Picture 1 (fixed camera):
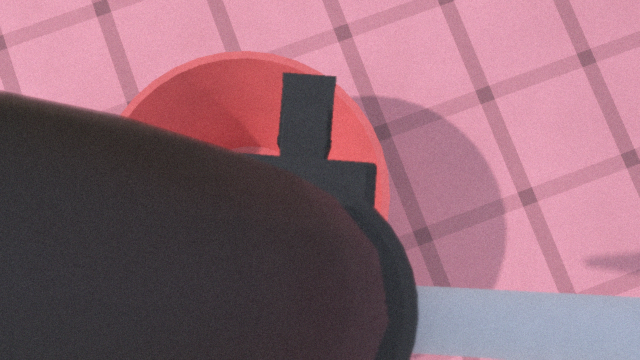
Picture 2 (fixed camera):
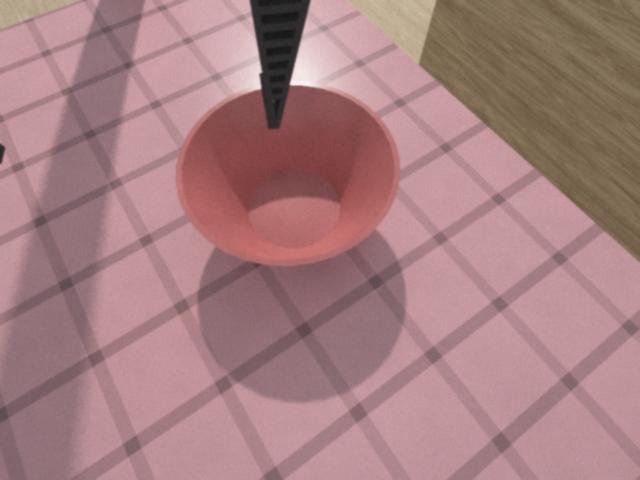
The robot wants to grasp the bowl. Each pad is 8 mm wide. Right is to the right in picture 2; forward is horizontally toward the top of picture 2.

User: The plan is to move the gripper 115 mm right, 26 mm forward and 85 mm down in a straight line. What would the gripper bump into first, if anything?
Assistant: Nothing
